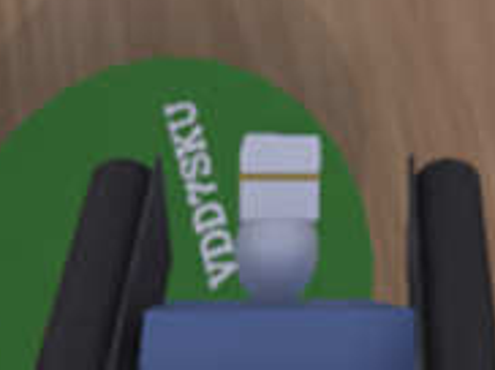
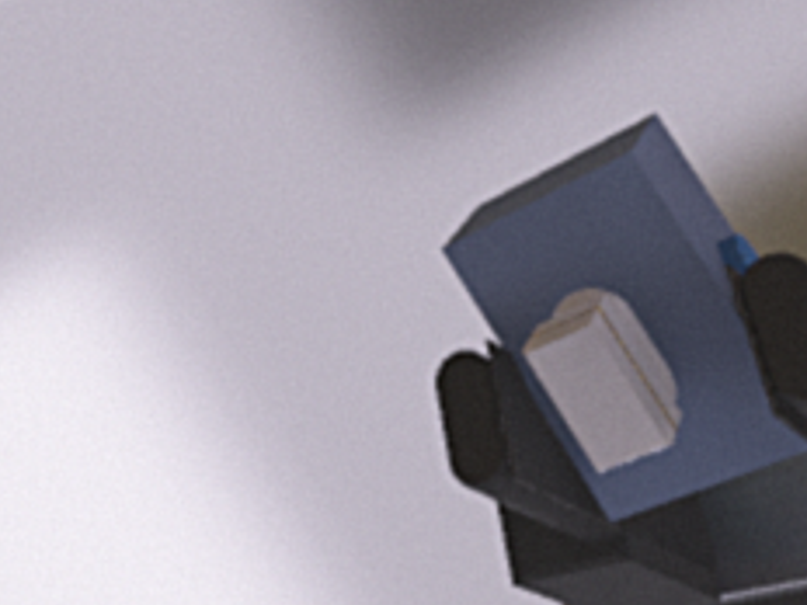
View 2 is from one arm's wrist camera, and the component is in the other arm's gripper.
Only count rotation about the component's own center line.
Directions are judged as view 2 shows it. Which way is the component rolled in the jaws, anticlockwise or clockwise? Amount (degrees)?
7° anticlockwise

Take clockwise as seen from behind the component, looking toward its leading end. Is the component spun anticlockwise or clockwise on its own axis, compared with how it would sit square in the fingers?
Clockwise
